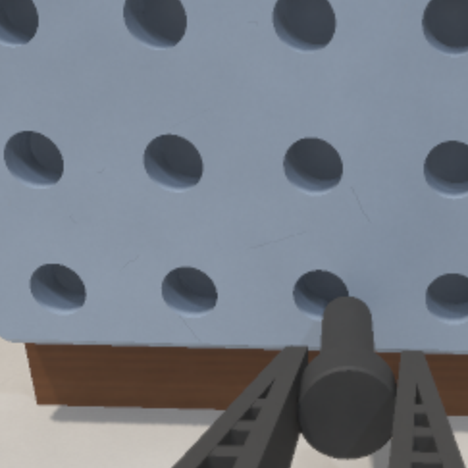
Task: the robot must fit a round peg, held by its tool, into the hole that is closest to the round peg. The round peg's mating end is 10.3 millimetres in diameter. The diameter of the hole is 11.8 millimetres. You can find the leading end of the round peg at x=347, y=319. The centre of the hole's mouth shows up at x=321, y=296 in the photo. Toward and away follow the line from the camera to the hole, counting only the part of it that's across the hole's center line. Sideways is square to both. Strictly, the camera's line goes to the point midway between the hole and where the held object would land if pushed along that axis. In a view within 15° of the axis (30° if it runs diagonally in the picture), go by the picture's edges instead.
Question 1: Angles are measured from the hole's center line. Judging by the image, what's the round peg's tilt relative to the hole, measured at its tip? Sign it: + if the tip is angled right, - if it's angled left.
-6°

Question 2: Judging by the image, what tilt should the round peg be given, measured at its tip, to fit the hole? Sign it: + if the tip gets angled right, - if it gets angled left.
6°

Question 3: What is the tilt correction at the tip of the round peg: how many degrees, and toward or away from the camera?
9° toward the camera

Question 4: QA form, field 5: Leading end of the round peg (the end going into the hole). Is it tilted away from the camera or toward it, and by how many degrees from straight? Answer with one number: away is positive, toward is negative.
9°

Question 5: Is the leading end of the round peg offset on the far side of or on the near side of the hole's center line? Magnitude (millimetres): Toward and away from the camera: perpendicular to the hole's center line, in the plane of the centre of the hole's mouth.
Far side, 0.8 mm

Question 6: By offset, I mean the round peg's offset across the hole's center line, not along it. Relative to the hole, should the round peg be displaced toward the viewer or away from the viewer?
Toward the viewer
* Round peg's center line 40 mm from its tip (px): x=348, y=395
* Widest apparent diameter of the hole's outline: 57 px
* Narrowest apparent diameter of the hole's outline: 50 px
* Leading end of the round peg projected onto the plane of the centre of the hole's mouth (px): x=350, y=311
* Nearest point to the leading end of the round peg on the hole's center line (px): x=317, y=303
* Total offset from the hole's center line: 6.9 mm
